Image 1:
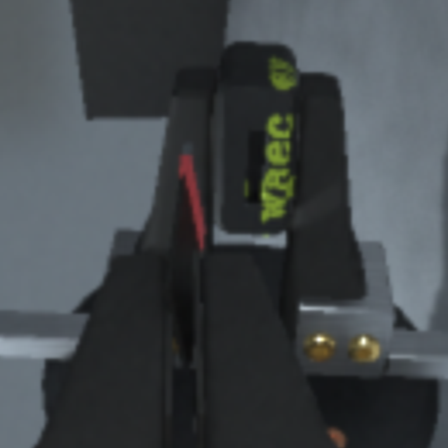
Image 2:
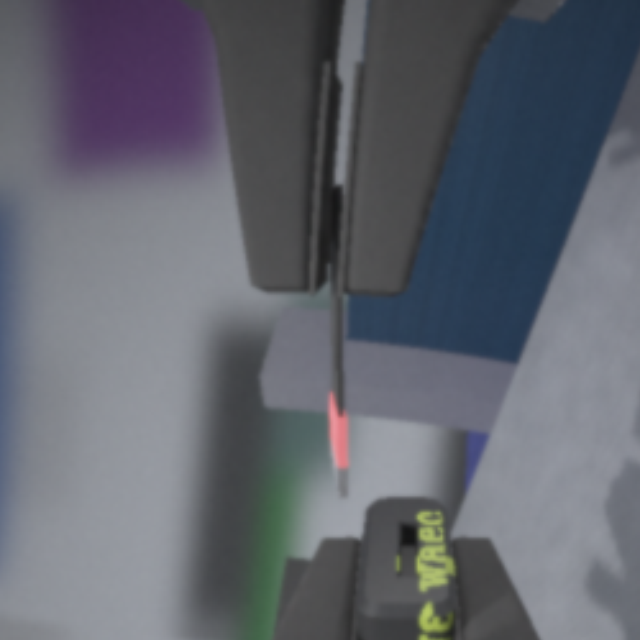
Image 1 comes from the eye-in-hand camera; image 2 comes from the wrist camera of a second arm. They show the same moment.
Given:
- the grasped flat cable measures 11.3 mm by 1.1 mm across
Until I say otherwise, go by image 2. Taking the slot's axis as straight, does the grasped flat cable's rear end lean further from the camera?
yes
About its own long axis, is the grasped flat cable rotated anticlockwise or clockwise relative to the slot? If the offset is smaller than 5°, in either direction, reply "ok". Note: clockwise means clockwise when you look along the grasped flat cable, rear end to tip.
anticlockwise
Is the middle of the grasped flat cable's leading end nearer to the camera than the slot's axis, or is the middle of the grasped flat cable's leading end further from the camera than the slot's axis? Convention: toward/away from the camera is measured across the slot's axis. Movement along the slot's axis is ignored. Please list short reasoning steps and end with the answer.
Image 2: tip at (339, 479), slot at (408, 546)
Image 1: tip at (195, 179), slot at (256, 169)
Let g be the gap along the axis, d the offset away from image 2's camera, and s the offset to the right in image 2
s ≈ -8.5 mm
In image 2 it looks 8.5 mm out along the axis: 0.83 g + 0.55 d + 0.04 s = 8.5
In image 1 it looks 1.5 mm out along the axis: 0.48 g - 0.88 d - 0.03 s = 1.5
Solving: g = 8.5 mm, d = 3.2 mm
So: further
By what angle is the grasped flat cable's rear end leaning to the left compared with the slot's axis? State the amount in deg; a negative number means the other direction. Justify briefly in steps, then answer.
Tip at (339, 479)
30 mm back along its center line: (335, 234)
If it were straight, that would be at (327, 235)
The difference has a component of 7.6 px to the right
At about 9.33 px/mm, that's 7.6 / 9.33 = 0.8 mm
Its rear end leans asin(0.8 / 30) = 2° that way, so its tip points to the left
So: -2
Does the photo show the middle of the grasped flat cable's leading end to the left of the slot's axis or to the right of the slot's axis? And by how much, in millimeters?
8.5 mm left
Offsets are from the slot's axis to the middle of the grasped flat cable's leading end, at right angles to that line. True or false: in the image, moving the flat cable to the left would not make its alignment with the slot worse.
False
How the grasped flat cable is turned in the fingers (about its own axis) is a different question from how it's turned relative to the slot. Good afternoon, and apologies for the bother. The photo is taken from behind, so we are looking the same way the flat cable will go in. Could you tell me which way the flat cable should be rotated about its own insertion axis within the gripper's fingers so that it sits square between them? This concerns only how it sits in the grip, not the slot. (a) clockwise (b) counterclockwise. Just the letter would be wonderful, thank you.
a
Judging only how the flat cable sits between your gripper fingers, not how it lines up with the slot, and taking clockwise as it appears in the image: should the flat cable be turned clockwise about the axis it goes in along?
Yes
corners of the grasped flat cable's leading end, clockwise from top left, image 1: (183, 143), (191, 142), (205, 213), (197, 214)
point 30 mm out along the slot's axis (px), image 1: (254, 292)
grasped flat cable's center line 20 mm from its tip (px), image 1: (186, 255)
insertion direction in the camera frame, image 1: [0.07, -0.66, 0.75]
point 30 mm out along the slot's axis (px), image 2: (409, 311)
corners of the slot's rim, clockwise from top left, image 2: (400, 521), (416, 521), (418, 575), (399, 575)
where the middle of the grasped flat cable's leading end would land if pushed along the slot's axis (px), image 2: (343, 536)
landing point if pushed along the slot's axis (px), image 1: (199, 151)
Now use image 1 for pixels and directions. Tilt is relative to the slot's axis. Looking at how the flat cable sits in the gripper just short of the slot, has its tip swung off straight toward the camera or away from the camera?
Its tip has swung 3° away from the camera.
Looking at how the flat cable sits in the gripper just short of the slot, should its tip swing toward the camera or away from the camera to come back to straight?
Its tip should swing 3° toward the camera.
